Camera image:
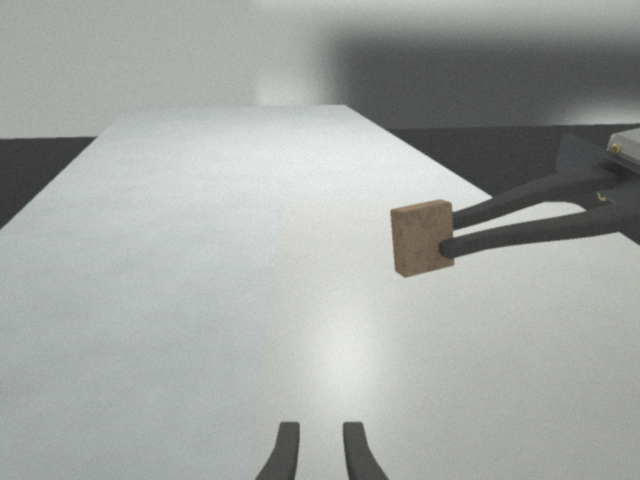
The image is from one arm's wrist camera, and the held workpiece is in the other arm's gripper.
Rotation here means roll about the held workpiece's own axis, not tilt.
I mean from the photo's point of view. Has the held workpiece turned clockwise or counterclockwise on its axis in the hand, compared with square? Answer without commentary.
Counterclockwise

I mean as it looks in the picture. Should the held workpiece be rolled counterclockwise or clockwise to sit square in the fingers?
Clockwise

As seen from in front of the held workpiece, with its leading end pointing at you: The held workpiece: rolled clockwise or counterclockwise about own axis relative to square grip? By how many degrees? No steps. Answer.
Counterclockwise, 17°

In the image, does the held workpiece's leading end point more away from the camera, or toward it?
Toward
